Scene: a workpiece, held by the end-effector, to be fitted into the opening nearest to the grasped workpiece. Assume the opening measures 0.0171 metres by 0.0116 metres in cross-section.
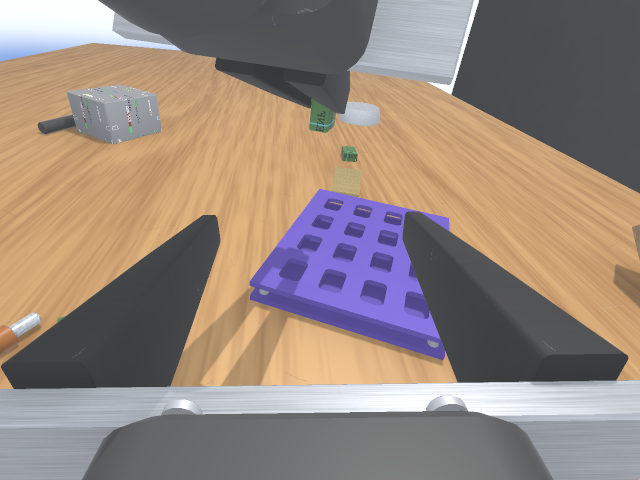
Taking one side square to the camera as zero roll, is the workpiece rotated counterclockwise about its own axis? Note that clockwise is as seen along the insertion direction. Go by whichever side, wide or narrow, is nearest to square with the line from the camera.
no
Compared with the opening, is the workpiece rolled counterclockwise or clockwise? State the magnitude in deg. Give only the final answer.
0.0 deg
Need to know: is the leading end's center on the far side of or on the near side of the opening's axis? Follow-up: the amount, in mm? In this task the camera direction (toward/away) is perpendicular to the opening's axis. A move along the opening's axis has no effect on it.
near side, 1 mm
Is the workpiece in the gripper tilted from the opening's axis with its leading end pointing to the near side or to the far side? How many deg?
near side, 0.1 deg
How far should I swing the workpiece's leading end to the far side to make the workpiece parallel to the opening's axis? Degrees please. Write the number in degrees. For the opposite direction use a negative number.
0.1
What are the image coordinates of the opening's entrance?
[309, 243]
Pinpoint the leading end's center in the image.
[322, 127]
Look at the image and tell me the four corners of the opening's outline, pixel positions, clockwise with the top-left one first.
[305, 233], [323, 238], [314, 253], [295, 248]
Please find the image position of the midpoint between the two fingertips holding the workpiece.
[328, 99]
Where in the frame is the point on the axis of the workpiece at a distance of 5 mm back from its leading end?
[323, 117]
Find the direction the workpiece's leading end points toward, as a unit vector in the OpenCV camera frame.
[-0.09, 0.83, 0.55]
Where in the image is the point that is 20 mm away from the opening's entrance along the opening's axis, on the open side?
[313, 213]
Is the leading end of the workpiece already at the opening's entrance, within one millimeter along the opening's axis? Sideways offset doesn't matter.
no
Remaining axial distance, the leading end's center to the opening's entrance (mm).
67 mm
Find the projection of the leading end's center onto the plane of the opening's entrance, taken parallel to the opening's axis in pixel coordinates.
[309, 244]
